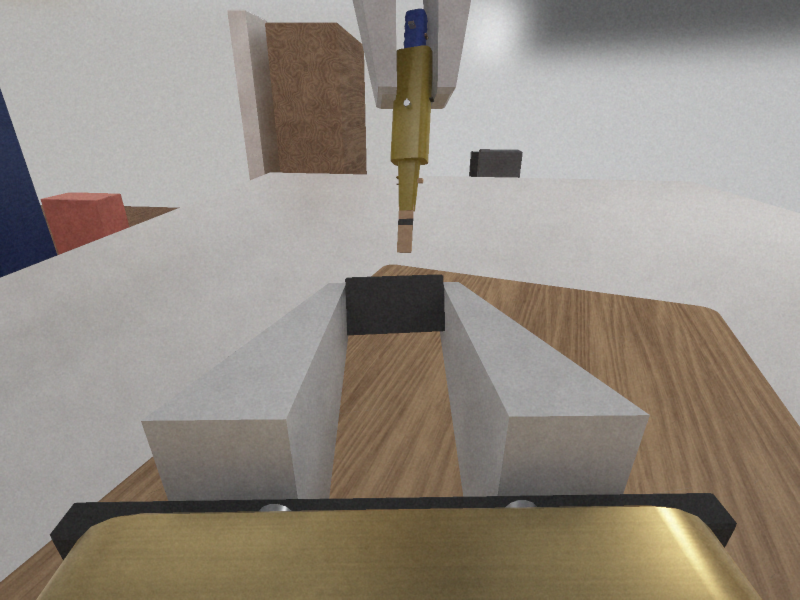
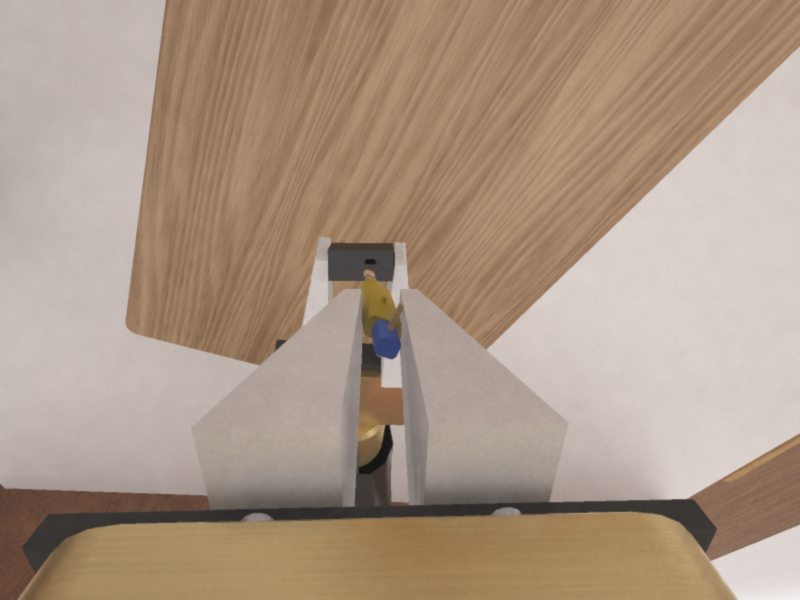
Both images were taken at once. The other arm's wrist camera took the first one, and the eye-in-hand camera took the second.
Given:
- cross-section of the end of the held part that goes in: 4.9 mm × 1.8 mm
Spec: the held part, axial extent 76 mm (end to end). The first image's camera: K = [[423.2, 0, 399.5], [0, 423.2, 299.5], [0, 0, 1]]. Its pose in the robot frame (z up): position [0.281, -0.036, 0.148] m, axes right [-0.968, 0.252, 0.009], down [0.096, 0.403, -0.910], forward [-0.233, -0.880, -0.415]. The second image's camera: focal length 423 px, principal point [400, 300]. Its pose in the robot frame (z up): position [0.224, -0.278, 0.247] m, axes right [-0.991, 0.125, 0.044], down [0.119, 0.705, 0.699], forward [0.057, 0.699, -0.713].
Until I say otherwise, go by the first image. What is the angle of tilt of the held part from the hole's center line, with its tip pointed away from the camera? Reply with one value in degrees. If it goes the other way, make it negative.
1
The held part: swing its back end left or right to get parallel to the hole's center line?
Left
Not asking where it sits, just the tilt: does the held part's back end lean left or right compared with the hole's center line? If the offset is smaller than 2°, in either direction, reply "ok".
Right
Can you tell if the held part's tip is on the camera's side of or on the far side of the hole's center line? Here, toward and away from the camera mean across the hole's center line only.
Camera's side
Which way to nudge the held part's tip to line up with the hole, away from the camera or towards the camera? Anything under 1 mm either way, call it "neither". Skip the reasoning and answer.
Away
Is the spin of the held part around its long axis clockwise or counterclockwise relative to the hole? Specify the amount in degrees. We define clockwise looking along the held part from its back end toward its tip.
Clockwise, 23°
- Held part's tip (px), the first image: [404, 252]
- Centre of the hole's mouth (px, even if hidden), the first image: [405, 277]
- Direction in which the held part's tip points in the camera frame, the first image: [-0.05, 1.00, -0.01]
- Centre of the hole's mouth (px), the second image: [370, 261]
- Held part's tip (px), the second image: [369, 272]
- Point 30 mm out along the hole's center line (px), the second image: [368, 278]
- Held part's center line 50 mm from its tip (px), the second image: [379, 314]
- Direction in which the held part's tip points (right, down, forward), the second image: [-0.13, -0.33, 0.93]
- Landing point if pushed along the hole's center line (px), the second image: [369, 268]
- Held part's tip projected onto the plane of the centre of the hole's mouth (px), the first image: [405, 277]
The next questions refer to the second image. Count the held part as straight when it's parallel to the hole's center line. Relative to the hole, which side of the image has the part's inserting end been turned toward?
Left
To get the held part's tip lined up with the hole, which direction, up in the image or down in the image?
Up
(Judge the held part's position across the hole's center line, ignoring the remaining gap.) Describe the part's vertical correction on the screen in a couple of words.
Move it up
